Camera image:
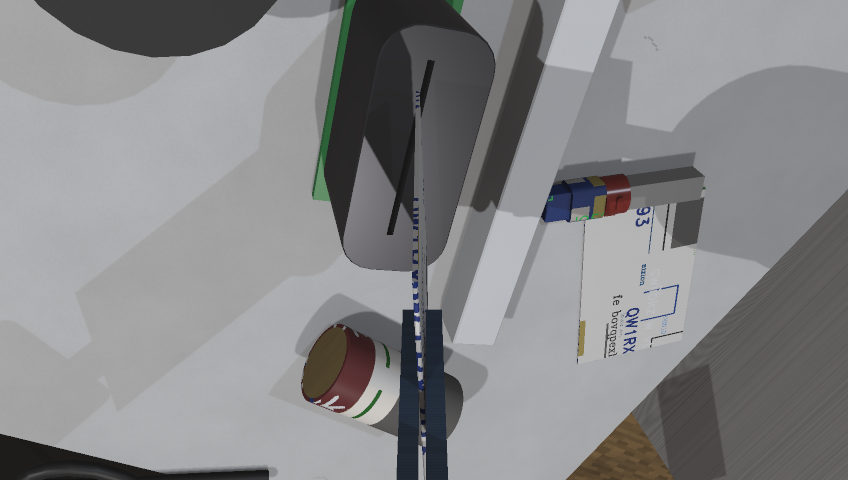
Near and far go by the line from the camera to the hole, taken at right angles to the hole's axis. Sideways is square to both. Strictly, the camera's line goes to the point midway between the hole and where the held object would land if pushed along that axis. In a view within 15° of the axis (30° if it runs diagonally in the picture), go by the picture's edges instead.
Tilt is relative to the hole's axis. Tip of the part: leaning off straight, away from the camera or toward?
Away

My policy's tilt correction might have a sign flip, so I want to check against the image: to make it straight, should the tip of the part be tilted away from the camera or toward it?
The tip should be tilted toward the camera.

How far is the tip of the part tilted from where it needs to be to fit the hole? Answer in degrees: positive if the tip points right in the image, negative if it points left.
+12°

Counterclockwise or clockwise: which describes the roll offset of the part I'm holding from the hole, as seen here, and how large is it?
Counterclockwise, 16°.

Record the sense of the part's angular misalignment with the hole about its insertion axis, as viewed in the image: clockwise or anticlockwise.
anticlockwise

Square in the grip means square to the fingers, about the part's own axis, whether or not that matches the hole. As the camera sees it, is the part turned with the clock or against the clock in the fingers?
against

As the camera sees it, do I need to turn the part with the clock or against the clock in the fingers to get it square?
with

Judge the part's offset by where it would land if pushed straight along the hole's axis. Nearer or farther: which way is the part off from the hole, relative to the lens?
Farther

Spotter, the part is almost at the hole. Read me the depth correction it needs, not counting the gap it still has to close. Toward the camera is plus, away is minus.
+4.6 mm

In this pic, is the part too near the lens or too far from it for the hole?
Too far
